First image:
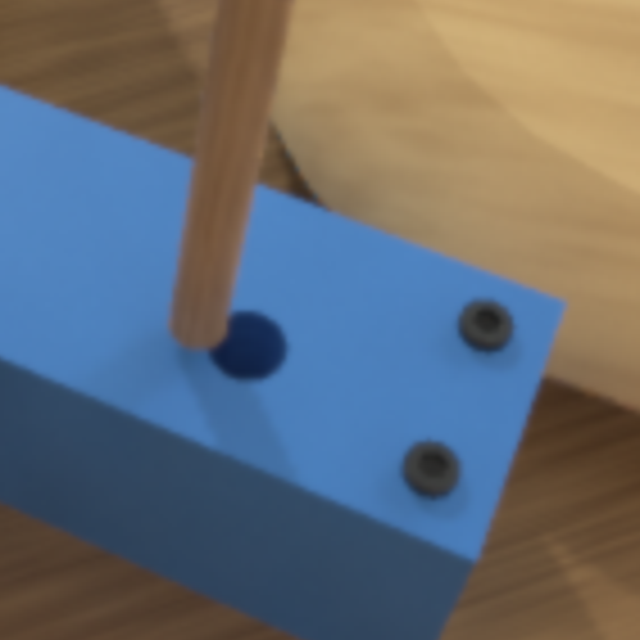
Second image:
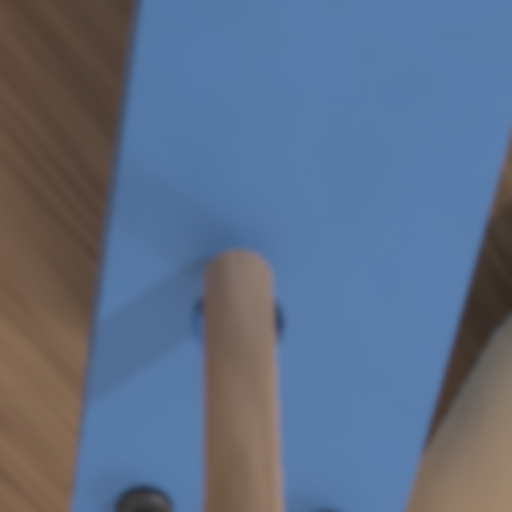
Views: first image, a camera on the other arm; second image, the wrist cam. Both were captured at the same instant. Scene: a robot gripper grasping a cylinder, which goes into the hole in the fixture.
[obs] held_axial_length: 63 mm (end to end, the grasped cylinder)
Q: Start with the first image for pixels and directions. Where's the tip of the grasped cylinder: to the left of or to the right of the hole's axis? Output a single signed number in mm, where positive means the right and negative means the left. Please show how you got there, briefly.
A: Tip at [196, 326], hole at [246, 345]
Gap along the axis ≈ 1.1 mm
Pushed straight in, it lands at [196, 332]
Its miss has a component of 52.0 px to the left
Scale that way ≈ 12.06 px/mm
Offset = 52.0 / 12.06 = 4.3 mm
=> -4.3
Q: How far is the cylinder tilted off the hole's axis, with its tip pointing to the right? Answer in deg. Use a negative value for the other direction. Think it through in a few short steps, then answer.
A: Tip at [196, 326]
30 mm back along its center line: [235, 115]
If it were straight, that would be at [219, 115]
The difference has a component of 15.3 px to the right
At about 14.53 px/mm, that's 15.3 / 14.53 = 1.1 mm
Its rear end leans asin(1.1 / 30) = 2° that way, so its tip points to the left
=> -2
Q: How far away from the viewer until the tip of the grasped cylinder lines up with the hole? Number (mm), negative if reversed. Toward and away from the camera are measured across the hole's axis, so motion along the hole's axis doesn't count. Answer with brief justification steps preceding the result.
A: The first image: tip at [196, 326], hole at [246, 345]
The second image: tip at [237, 277], hole at [237, 323]
Let g be the gap along the axis, d the offset away from the first image's camera, and s the offset to the right in the first image
s ≈ -4.3 mm
In the first image it looks 0.9 mm out along the axis: 0.48 g + 0.88 d + 0.03 s = 0.9
In the second image it looks -3.1 mm out along the axis: 0.52 g - 0.09 d + 0.85 s = -3.1
Solving: g = 1.2 mm, d = 0.5 mm
=> -0.5
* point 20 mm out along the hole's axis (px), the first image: [267, 216]
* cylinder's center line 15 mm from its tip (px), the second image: [240, 405]
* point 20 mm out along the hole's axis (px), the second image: [237, 490]
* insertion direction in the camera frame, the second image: [-0.02, -0.68, 0.73]
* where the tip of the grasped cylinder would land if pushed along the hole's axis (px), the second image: [237, 269]
